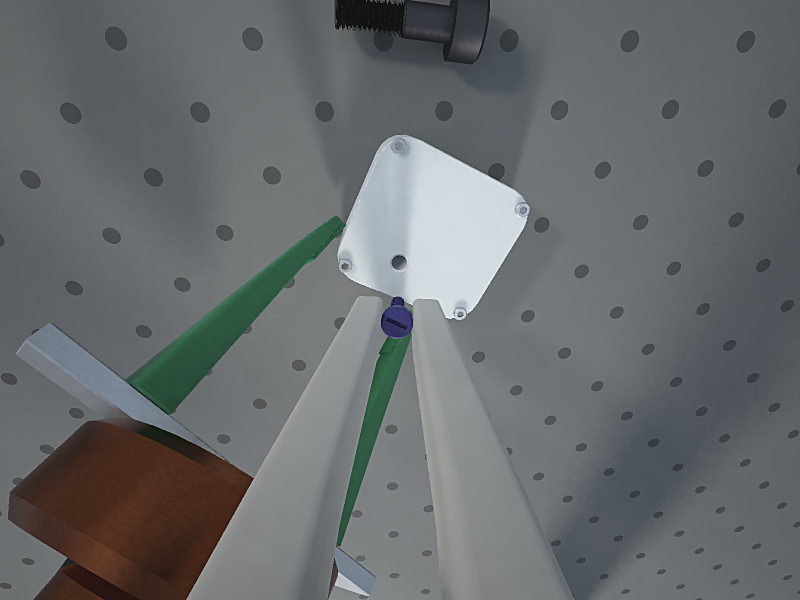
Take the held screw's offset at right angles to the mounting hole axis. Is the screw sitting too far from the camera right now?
Yes
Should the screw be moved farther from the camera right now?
No
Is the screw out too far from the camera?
Yes
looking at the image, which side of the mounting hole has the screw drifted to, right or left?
left
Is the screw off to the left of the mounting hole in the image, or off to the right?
It's off to the left.
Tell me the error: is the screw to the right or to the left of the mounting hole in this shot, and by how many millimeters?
To the left, 3.7 millimeters
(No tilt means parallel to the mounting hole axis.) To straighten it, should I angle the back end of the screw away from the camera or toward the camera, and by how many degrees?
Away from the camera, 15 degrees
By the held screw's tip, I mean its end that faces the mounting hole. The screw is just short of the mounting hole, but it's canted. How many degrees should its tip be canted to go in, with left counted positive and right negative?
+2°
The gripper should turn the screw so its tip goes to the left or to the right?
So the tip goes to the left.
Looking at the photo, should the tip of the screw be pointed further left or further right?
It should be pointed further left.
